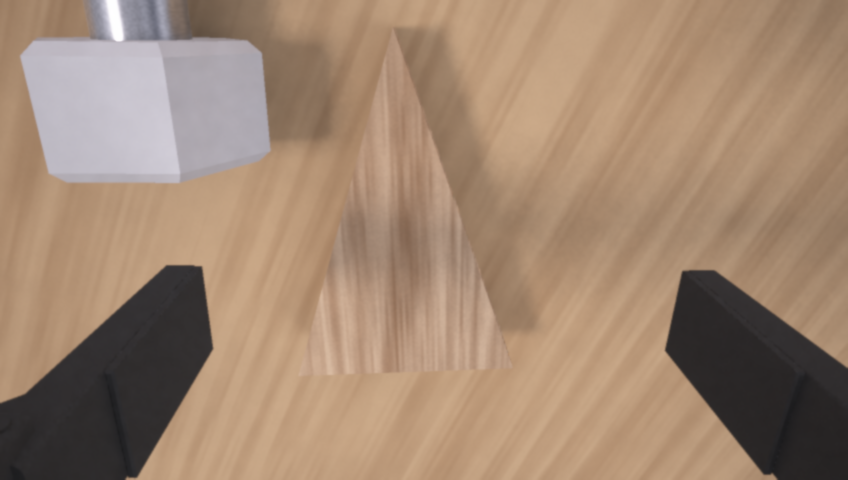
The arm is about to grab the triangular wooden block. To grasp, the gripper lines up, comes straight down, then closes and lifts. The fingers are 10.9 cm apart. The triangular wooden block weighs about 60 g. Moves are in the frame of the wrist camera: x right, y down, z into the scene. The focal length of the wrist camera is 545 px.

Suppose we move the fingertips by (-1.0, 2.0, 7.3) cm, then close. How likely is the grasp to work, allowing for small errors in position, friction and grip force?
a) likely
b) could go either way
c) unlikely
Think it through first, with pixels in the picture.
Open fingertips: (260, 338) and (556, 339)
Their height above the table: 0.7 cm
Way in: clear.
The fingers overlap it by 1.9 cm from their tips.
Width at the pads: 7.1 cm
Once gripped, the pads press on it head-on.
Weight: about 60 g
Center of mass: (402, 258), 3.3 cm horizontally from the middle of where it's gripped
The pads can hold that.
Answer: a
